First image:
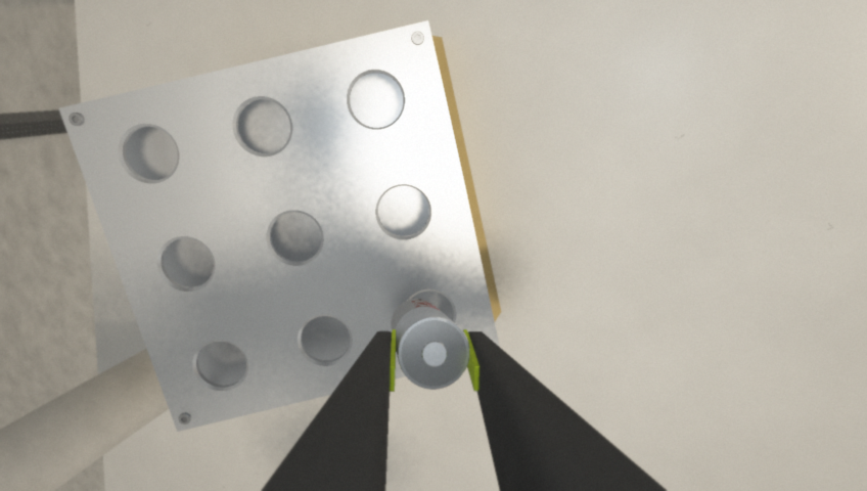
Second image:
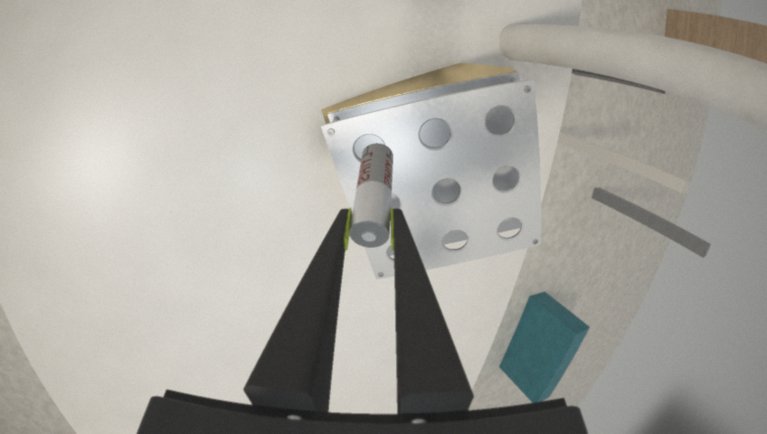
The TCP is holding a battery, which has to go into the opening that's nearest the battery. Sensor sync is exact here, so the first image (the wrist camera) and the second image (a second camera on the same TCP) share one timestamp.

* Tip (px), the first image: [416, 323]
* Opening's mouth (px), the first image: [429, 315]
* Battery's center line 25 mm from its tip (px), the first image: [421, 331]
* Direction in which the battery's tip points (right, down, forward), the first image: [-0.10, 0.02, 0.99]
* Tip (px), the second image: [377, 155]
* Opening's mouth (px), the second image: [369, 149]
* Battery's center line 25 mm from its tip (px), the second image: [375, 179]
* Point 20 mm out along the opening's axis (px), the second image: [368, 161]
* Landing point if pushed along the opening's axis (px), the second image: [378, 149]
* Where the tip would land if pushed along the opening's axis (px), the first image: [415, 315]
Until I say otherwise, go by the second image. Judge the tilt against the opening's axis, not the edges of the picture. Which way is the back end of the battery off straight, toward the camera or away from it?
Away from the camera, by 12.8°.
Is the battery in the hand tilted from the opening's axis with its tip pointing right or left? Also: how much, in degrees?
1.5 degrees right
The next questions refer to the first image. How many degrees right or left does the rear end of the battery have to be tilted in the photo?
4.2° left.
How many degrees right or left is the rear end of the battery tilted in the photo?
4.2° right.
